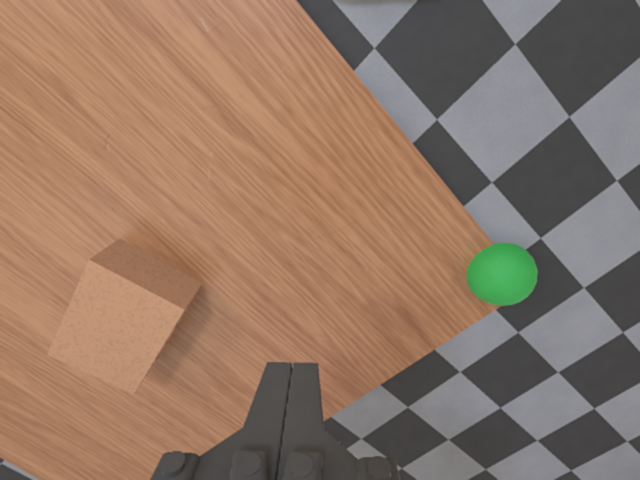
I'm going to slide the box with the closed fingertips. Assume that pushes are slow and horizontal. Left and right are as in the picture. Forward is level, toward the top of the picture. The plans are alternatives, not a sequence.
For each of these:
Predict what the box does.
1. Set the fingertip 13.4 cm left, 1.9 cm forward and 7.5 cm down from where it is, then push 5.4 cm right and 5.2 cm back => It slides, and turns clockwise by about 50° (seen from above).
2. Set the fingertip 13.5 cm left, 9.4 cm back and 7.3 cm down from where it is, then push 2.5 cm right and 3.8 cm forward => It slides along with almost no turn.
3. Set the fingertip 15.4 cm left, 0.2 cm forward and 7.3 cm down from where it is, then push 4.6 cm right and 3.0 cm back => It slides along with almost no turn.
